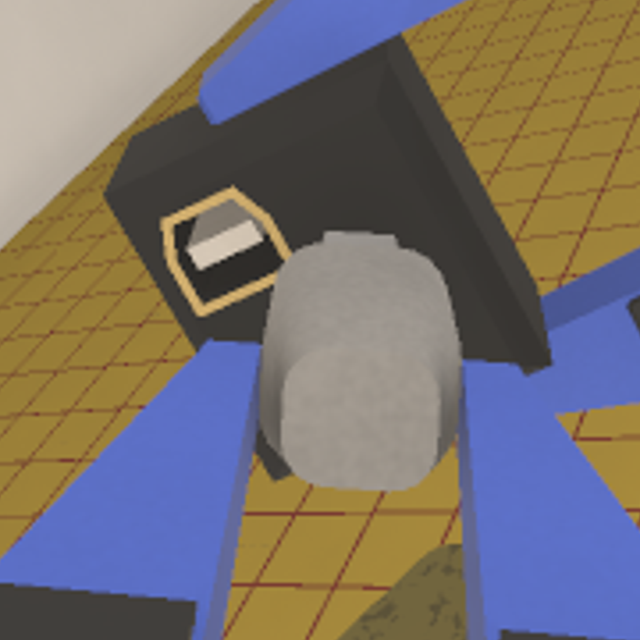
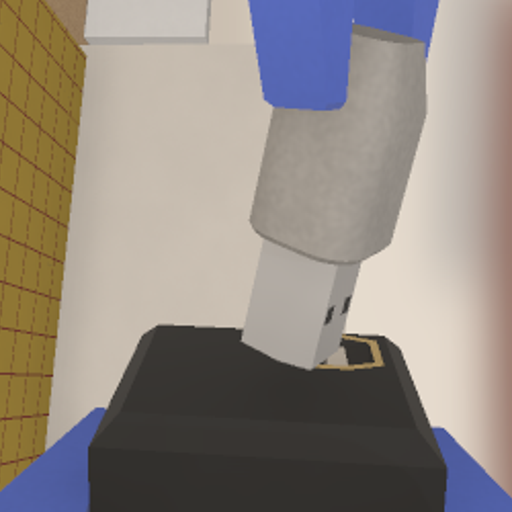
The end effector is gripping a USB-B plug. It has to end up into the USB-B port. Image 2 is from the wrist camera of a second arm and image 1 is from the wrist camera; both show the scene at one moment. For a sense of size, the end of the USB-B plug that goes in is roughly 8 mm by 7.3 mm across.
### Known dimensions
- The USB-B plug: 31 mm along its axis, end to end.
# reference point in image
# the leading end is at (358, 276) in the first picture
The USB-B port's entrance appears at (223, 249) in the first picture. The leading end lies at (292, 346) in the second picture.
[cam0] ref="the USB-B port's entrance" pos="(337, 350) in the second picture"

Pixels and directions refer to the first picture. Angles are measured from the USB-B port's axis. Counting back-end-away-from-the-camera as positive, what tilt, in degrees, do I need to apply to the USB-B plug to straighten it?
12 degrees
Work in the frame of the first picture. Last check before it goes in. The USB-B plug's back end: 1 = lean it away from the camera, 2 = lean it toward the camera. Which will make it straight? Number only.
1
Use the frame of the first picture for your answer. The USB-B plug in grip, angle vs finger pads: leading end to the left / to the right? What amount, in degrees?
left, 1 degree
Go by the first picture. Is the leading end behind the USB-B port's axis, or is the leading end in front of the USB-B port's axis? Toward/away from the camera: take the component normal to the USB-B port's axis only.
in front
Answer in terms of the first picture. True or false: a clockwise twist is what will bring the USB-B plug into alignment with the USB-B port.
False
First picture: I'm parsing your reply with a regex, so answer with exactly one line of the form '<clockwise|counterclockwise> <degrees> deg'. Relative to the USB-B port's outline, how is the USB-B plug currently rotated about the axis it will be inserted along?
clockwise 30 deg
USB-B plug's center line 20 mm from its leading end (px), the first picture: (359, 356)
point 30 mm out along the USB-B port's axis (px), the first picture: (165, 459)
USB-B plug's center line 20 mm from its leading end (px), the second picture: (339, 155)
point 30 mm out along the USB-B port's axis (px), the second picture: (351, 82)
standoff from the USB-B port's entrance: 4.4 mm
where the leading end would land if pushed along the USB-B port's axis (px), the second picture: (290, 387)
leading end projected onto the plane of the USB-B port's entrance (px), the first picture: (359, 251)
